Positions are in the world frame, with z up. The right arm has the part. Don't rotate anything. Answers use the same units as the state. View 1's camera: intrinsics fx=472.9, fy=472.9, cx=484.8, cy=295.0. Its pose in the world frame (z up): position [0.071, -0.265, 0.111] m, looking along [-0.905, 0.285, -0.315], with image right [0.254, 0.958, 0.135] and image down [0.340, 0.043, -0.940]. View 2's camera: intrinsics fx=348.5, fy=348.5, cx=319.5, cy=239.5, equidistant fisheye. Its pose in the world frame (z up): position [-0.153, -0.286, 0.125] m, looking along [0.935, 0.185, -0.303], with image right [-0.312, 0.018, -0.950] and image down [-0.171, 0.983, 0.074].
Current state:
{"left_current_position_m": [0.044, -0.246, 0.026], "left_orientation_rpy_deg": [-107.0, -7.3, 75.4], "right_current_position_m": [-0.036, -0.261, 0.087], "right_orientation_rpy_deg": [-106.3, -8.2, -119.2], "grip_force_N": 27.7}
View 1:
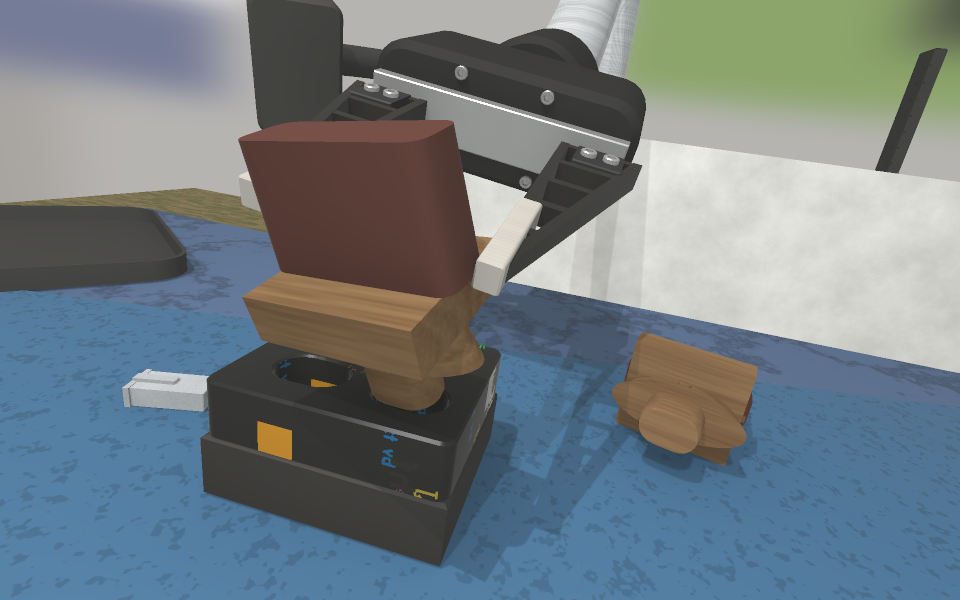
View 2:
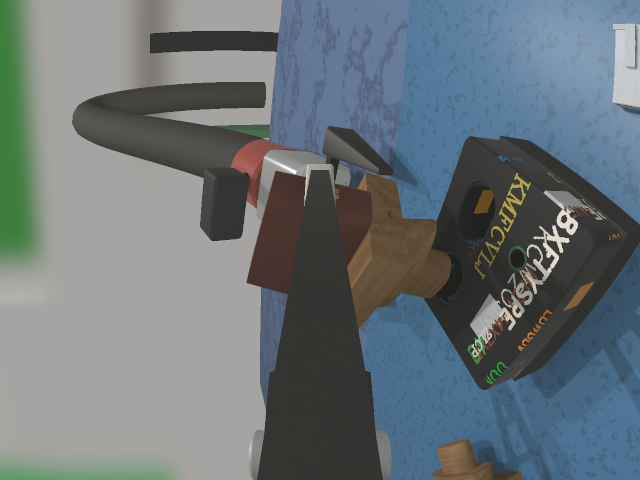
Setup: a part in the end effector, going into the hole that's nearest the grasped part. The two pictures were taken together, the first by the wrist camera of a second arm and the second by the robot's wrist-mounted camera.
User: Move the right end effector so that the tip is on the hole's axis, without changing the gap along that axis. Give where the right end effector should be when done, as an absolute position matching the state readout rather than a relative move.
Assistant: [-0.038, -0.260, 0.087]
